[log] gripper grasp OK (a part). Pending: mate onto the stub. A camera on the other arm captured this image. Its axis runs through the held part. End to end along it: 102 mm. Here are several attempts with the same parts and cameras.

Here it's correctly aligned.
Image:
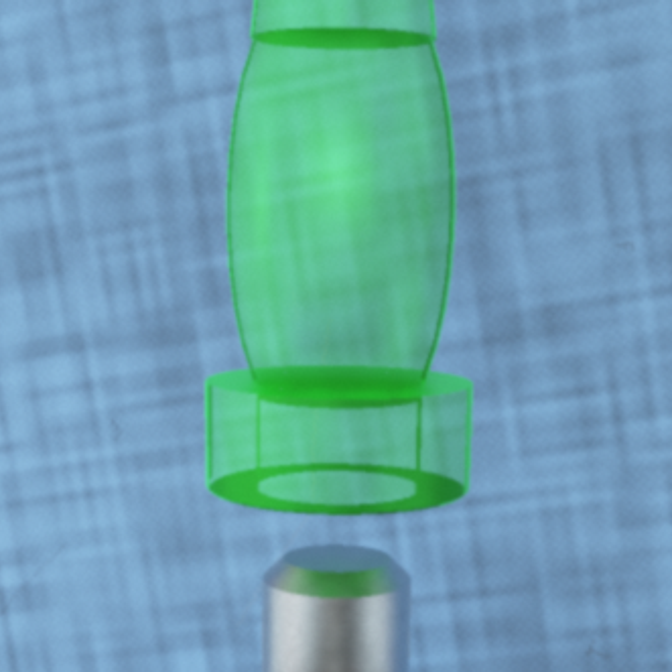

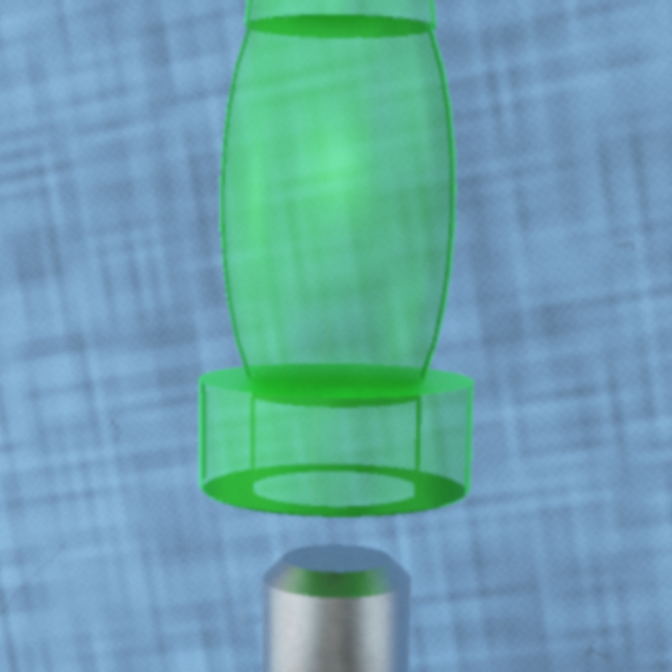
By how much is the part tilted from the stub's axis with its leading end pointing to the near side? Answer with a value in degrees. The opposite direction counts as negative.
0

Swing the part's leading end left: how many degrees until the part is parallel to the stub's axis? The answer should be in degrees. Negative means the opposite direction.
0
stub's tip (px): (337, 557)

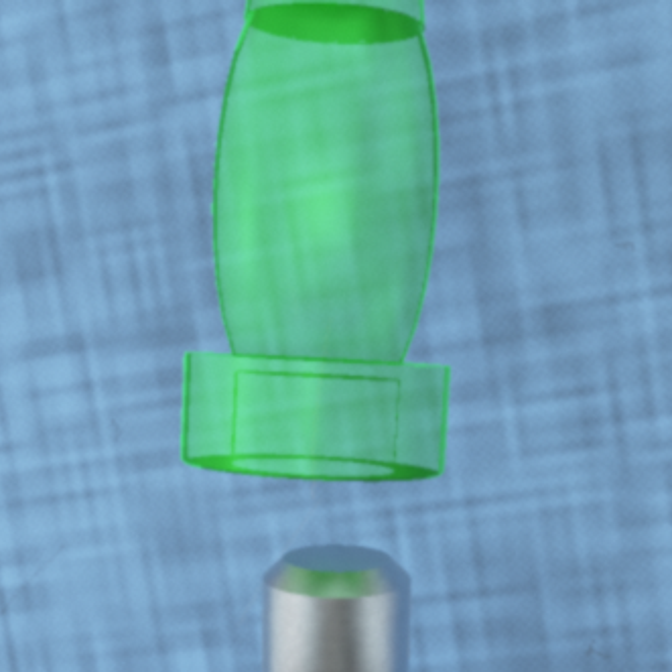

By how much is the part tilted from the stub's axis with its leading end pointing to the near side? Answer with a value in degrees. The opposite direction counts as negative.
+5

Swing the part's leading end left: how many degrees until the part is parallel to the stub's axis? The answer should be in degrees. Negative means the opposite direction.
-2
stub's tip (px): (337, 557)

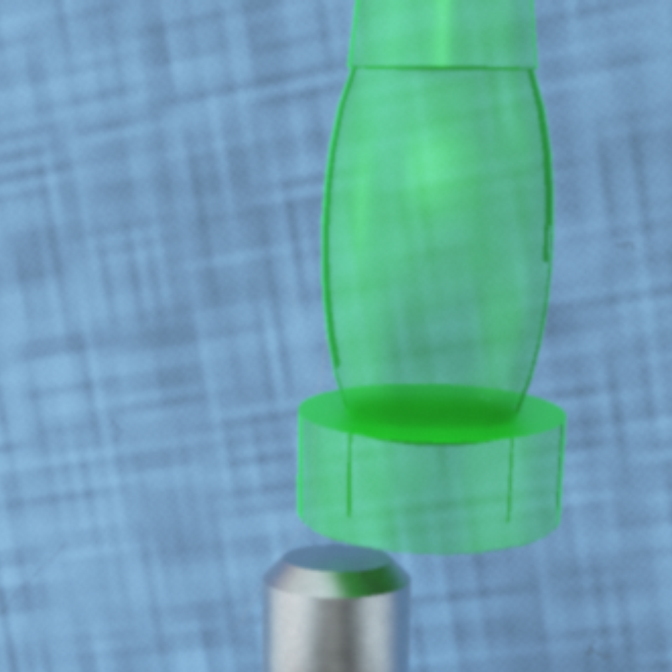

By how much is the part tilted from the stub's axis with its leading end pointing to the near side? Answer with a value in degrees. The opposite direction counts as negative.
-4
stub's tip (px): (337, 557)
